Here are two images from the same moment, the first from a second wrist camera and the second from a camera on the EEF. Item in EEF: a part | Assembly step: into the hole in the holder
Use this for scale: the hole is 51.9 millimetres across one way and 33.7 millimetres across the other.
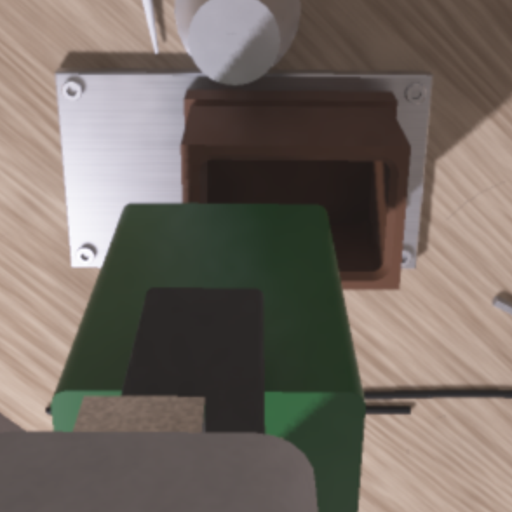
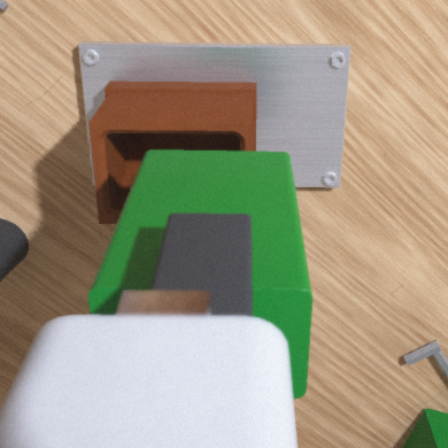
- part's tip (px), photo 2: (217, 193)
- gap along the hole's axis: 20.8 mm
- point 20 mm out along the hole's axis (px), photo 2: (166, 199)
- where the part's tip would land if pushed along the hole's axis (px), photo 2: (220, 169)
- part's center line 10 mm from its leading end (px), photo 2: (216, 206)
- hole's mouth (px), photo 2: (173, 175)

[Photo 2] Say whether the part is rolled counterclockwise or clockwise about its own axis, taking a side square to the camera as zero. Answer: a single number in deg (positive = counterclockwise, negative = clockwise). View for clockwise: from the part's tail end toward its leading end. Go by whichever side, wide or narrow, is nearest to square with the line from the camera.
6
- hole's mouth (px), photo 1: (294, 220)
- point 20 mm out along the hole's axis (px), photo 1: (297, 251)
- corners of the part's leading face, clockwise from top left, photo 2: (143, 149), (291, 151), (287, 233), (148, 232)
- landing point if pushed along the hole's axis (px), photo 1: (227, 229)
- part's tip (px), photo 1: (224, 263)
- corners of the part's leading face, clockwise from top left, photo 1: (121, 202), (327, 204), (322, 320), (127, 318)
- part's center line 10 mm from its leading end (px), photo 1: (223, 281)

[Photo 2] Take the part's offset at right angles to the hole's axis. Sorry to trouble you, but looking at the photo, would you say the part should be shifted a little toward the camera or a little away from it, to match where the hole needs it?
away

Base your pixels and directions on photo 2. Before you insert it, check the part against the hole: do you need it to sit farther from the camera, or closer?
Farther

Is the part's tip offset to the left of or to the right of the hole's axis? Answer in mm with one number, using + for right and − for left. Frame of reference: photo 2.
17.5

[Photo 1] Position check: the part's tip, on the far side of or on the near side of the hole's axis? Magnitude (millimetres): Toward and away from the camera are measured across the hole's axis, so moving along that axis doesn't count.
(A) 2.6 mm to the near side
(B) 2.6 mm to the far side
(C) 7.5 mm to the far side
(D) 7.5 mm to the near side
B

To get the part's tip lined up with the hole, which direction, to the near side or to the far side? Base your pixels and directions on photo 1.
near side
